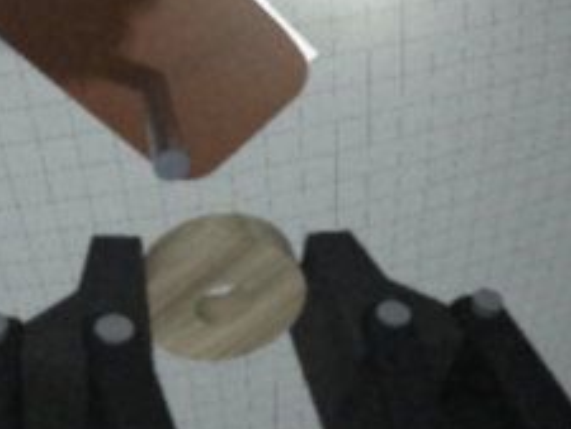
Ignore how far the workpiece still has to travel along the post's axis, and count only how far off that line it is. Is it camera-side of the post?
Yes.
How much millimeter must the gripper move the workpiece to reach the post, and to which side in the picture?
3.7 mm to the left
